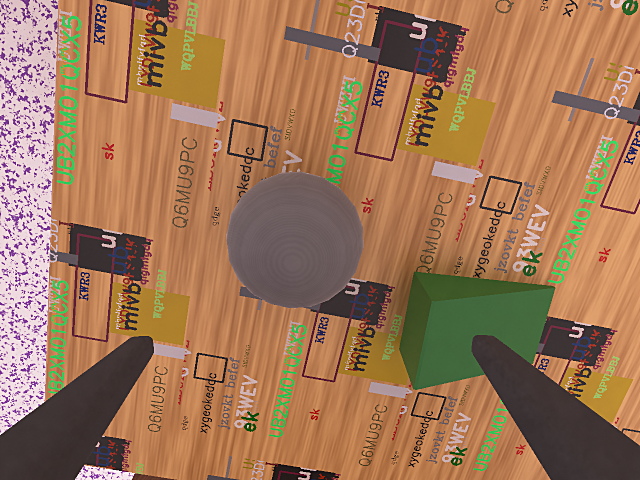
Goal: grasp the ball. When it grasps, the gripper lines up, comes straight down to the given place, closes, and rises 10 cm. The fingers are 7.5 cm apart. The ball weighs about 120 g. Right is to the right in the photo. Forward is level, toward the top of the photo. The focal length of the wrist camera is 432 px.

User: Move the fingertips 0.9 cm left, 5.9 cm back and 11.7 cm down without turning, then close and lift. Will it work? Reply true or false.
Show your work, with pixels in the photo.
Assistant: Open fingertips: (227, 327) and (368, 327)
Their height above the table: 5.5 cm
Way in: clear.
Between the pads: nothing. They close 0.9 cm to the side of it.
Answer: false
